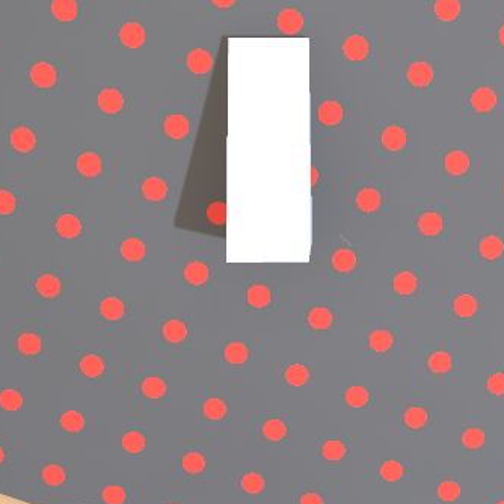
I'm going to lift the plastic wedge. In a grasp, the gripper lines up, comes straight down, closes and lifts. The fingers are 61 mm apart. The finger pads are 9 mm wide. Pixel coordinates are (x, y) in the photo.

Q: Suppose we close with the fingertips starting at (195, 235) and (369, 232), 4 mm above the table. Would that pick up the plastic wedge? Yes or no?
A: Yes
